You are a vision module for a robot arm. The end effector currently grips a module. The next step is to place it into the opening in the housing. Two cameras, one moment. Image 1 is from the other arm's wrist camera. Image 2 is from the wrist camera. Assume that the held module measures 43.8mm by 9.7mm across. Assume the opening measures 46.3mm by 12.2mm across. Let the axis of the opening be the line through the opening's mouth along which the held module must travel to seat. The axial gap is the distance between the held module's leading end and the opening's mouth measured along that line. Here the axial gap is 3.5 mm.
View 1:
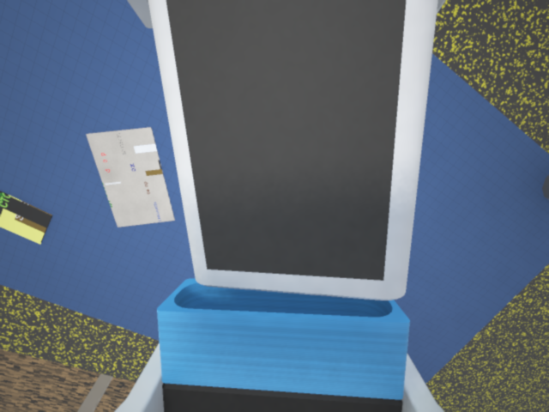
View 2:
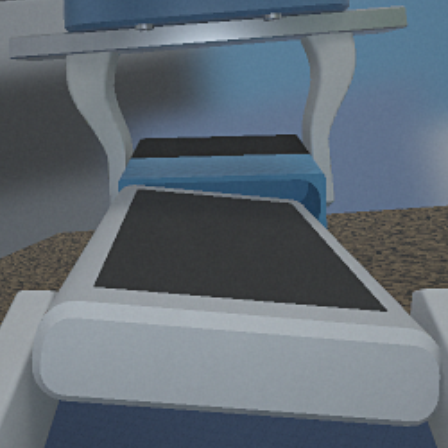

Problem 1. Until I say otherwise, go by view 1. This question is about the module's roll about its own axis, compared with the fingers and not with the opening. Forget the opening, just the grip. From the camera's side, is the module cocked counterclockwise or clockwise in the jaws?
clockwise
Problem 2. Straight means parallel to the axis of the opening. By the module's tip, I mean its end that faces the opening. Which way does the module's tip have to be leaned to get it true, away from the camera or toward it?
Toward
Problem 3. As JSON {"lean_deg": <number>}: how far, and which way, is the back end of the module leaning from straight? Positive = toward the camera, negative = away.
{"lean_deg": 9}
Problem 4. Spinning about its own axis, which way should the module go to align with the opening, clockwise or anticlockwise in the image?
It should go anticlockwise.
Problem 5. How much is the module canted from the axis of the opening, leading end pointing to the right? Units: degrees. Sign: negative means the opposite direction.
3
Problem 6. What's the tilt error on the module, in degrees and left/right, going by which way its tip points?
3° right
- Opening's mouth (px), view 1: [280, 296]
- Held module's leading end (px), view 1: [292, 282]
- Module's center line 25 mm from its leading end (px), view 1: [288, 166]
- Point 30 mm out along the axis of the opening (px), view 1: [281, 158]
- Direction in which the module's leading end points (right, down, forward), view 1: [0.06, 0.96, 0.28]
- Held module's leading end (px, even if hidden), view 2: [211, 213]
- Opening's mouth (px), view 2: [222, 207]
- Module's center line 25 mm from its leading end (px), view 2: [218, 248]
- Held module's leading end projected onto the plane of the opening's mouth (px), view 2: [211, 207]
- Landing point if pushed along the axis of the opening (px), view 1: [292, 297]
